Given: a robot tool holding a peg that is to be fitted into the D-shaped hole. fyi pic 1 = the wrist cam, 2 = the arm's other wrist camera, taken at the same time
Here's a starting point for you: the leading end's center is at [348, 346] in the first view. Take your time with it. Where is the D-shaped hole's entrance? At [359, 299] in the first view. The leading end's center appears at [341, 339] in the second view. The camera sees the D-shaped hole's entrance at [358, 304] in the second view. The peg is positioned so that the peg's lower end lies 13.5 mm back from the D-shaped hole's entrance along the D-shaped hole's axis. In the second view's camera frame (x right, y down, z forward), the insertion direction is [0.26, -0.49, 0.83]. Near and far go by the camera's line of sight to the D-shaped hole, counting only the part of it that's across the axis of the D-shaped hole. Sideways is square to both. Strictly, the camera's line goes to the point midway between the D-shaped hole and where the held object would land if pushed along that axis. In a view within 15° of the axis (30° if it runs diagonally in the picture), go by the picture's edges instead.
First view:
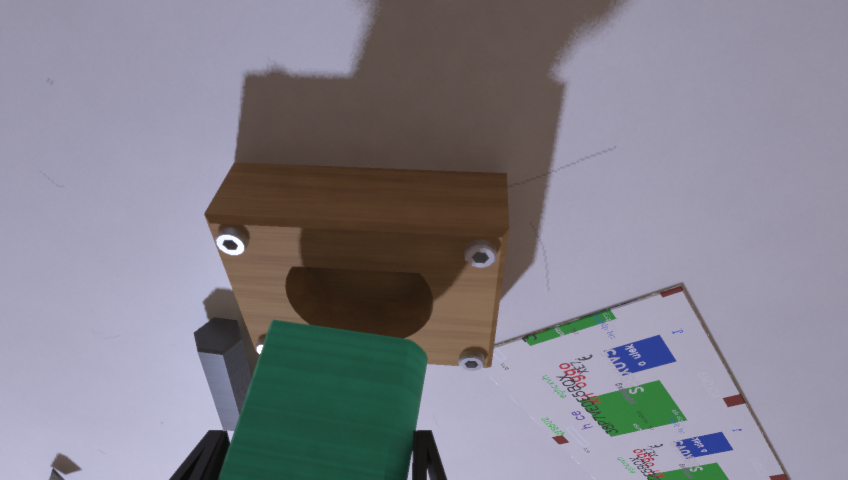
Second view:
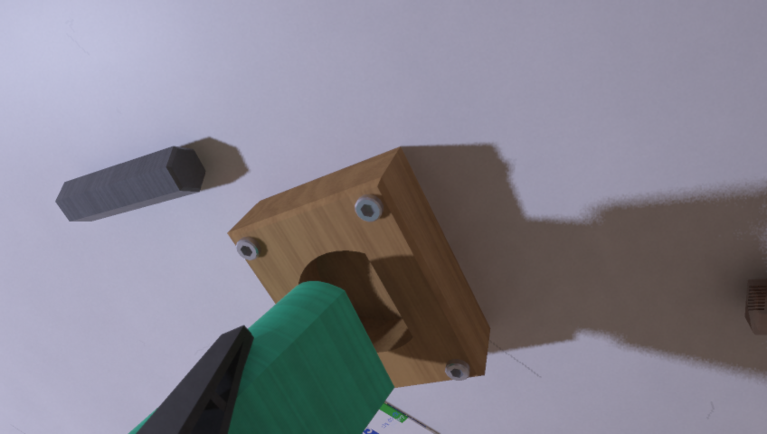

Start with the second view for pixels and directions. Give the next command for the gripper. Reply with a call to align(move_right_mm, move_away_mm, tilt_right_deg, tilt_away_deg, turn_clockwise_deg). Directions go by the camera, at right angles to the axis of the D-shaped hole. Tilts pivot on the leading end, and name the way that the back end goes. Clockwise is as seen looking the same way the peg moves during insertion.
align(0.0, 0.0, 15, -9, 0)
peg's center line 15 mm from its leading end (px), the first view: [331, 416]
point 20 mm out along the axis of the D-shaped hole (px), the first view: [343, 372]
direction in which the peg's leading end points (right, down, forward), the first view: [0.17, -0.85, 0.50]
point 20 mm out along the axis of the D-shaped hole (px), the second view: [332, 358]
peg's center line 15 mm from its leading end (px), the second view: [302, 382]
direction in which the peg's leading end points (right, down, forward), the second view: [0.53, -0.47, 0.70]
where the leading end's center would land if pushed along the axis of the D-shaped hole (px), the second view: [358, 304]
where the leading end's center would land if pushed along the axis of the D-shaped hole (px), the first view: [359, 299]
